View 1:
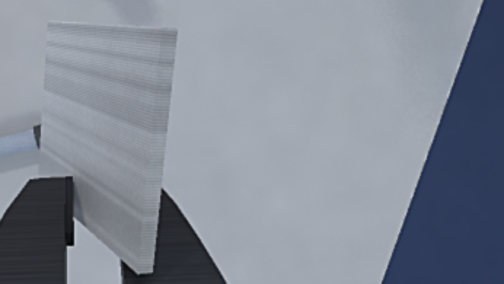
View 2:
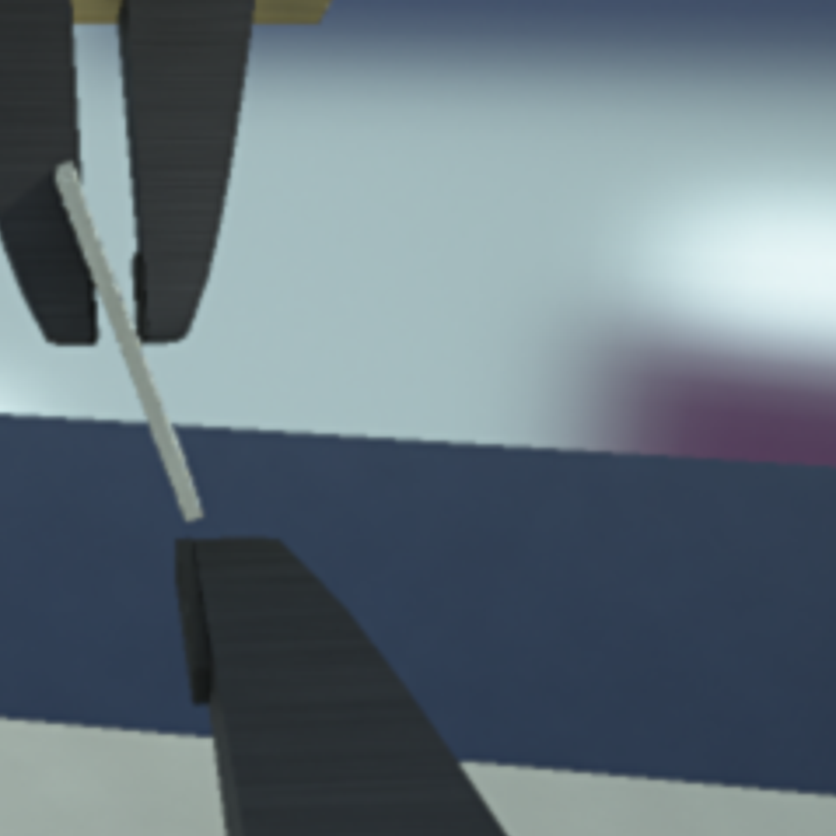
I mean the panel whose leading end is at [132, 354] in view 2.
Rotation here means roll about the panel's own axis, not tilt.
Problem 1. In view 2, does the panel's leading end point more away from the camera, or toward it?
toward
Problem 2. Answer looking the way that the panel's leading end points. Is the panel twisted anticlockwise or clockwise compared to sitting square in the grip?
clockwise
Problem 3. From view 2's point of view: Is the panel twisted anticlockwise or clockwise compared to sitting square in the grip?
anticlockwise
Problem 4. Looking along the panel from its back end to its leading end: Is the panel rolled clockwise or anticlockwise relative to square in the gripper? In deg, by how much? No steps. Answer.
clockwise, 21°
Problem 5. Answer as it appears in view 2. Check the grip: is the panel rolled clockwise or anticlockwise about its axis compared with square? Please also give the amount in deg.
anticlockwise, 21°
